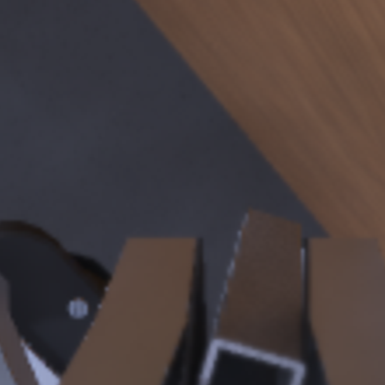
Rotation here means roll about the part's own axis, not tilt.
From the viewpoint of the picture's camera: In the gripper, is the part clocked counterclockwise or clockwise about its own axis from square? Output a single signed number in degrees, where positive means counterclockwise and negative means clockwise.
-17
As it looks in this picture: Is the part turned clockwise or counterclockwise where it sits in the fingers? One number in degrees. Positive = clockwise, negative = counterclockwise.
17
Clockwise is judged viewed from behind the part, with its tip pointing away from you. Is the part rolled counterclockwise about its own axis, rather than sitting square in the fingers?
No
